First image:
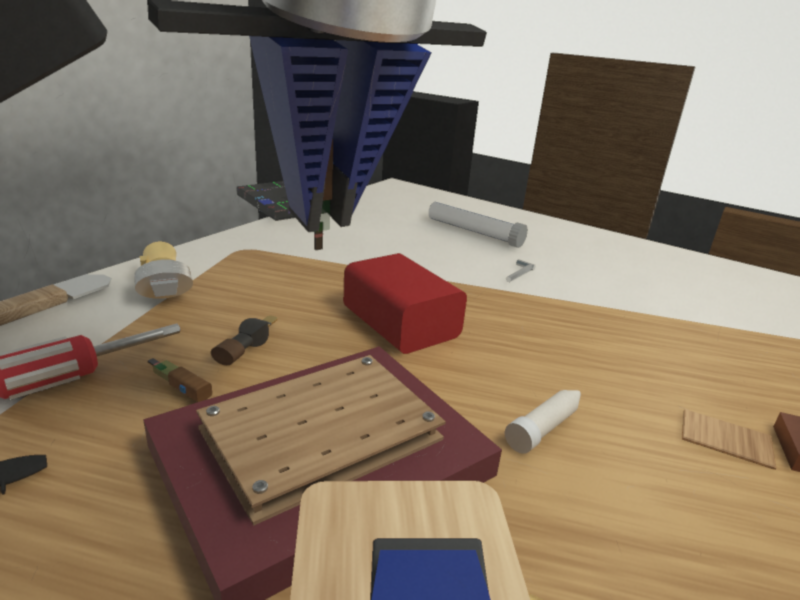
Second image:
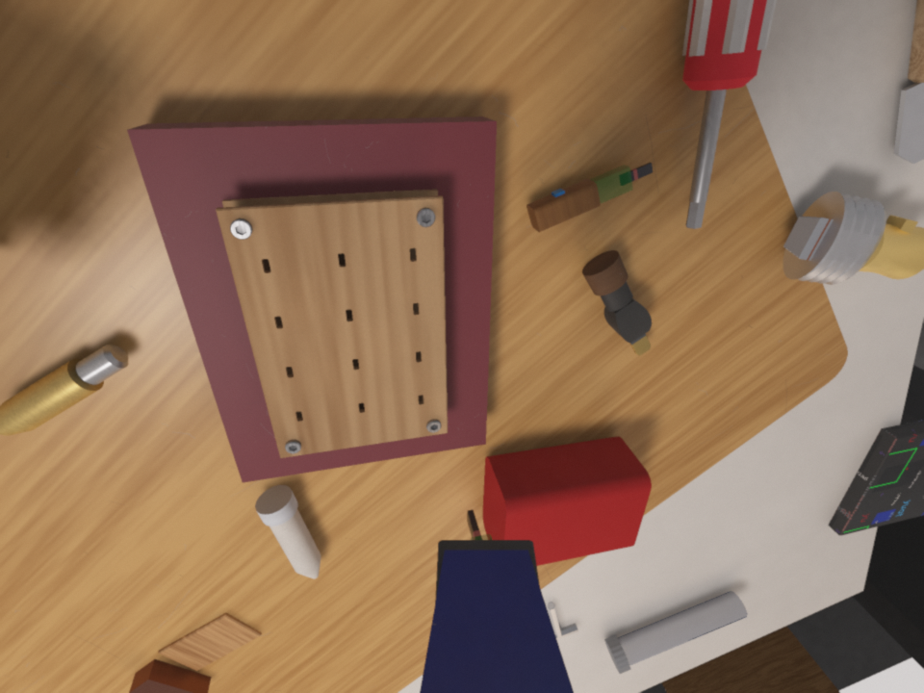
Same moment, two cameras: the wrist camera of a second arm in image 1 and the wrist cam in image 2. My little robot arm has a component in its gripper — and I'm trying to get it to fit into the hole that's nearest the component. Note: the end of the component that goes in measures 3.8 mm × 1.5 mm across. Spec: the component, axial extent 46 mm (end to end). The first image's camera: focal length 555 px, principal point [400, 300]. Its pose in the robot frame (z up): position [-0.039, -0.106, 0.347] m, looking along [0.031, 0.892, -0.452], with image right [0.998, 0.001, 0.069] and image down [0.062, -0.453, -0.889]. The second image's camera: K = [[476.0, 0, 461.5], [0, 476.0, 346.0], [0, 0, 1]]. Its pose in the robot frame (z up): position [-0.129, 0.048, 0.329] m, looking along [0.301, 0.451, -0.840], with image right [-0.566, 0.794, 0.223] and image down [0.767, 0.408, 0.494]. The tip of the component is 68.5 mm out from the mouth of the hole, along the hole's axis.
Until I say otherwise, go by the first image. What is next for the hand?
Shift the component 0.6 mm left and 2.1 mm to the near side. Then guide it straight in.
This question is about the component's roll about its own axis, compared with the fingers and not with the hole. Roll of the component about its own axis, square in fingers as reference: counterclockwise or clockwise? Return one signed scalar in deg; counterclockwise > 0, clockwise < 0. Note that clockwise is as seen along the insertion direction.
0
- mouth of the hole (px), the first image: [316, 384]
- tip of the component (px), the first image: [318, 249]
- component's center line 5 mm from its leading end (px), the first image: [318, 238]
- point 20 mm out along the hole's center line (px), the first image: [317, 349]
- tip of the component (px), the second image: [470, 515]
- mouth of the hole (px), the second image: [418, 356]
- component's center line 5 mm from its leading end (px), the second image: [475, 533]
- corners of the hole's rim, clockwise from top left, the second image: [415, 351], [421, 351], [421, 361], [416, 362]
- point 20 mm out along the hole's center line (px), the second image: [428, 389]
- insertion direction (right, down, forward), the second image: [-0.22, -0.49, 0.84]
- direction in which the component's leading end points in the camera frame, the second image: [-0.22, -0.49, 0.84]
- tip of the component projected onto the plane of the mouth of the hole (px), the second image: [423, 360]
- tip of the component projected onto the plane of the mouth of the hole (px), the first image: [318, 381]
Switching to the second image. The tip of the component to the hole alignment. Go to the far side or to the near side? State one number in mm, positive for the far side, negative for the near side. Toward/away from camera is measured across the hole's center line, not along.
-1.8
